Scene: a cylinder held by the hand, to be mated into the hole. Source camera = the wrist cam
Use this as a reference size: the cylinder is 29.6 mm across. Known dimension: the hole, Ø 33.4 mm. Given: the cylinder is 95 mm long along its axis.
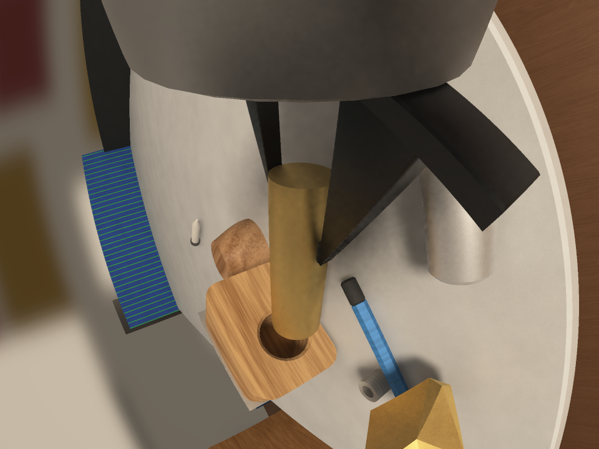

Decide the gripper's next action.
Tilt the cylinder's back end 14° right and 20° down in the image, pivoting on its leading end. Shift the cylinder 2.9 mm left and 4.6 mm down in the image. Then guide it straight in.
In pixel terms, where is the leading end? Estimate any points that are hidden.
[296, 320]
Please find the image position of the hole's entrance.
[285, 333]
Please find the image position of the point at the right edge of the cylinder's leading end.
[319, 319]
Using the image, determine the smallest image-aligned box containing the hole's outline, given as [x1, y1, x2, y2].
[260, 309, 309, 357]
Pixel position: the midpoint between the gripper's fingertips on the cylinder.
[299, 223]
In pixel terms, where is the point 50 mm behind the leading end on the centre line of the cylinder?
[298, 258]
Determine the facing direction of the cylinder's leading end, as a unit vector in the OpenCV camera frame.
[-0.04, 0.85, 0.53]
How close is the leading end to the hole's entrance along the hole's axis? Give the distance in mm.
14.6 mm
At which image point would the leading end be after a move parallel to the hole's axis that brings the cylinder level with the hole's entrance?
[289, 327]
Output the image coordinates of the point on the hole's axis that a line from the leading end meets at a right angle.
[291, 327]
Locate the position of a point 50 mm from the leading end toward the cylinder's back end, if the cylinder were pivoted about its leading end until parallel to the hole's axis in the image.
[325, 288]
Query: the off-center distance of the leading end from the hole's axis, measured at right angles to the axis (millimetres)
5.4 mm
